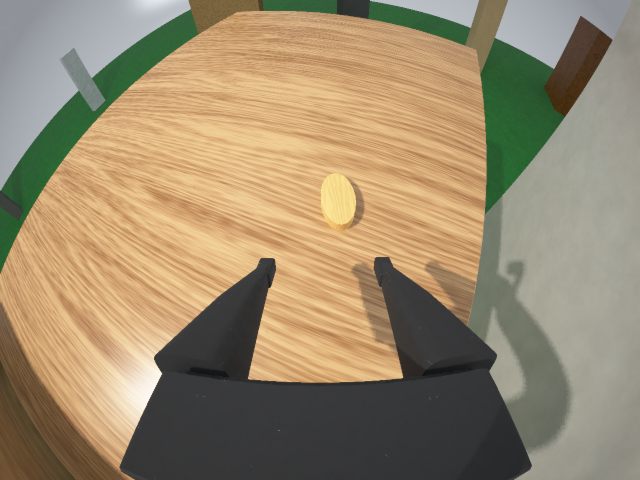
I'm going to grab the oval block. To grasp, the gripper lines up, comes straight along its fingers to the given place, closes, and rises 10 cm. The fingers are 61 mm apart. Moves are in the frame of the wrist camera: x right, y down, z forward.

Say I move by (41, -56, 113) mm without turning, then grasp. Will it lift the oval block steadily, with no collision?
No.

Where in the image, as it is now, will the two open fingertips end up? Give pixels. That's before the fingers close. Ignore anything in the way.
(332, 201) and (389, 201)

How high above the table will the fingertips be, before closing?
7 mm

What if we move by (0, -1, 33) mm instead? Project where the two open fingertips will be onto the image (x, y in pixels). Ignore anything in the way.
(283, 258) and (364, 258)

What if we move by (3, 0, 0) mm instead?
(280, 264) and (378, 263)
